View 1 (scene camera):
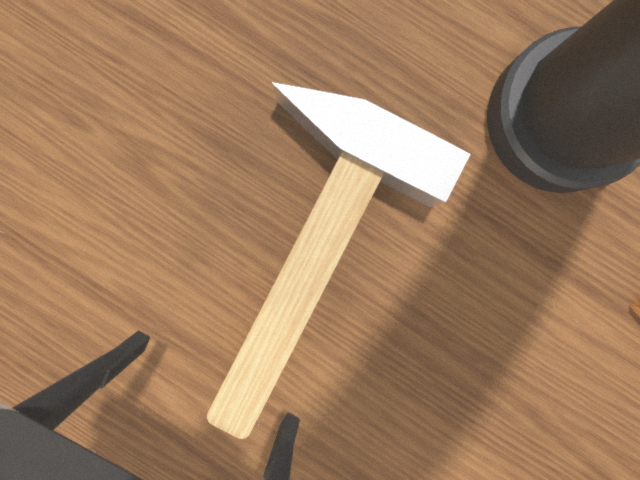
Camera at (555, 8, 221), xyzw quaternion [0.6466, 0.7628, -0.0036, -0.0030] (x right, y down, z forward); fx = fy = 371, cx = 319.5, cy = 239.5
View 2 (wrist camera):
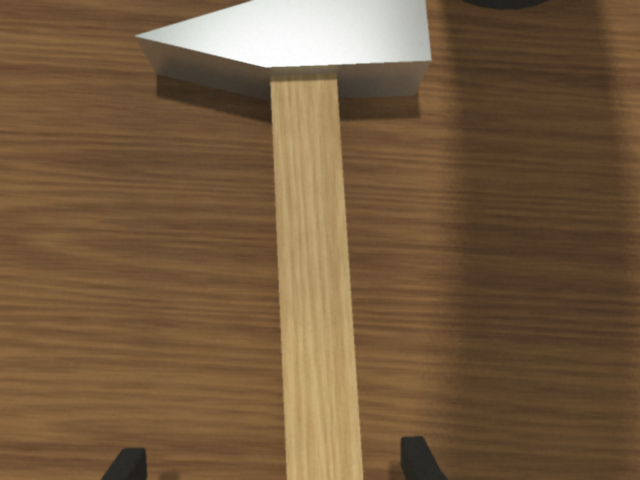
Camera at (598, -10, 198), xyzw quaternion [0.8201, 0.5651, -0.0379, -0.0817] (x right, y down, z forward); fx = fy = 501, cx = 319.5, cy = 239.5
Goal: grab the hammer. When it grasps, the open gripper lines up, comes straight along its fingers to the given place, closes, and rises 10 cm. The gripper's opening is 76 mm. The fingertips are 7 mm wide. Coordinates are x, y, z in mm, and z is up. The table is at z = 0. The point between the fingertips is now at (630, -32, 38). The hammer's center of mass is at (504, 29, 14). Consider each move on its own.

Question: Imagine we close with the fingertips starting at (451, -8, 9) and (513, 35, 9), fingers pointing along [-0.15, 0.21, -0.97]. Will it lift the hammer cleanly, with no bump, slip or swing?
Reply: No.

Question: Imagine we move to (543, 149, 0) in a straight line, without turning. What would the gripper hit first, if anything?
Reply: The hammer

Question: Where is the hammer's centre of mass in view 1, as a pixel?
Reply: (371, 159)

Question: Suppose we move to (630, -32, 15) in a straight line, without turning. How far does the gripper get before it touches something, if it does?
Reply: All the way

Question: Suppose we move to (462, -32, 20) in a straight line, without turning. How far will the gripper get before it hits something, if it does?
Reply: About 137 mm
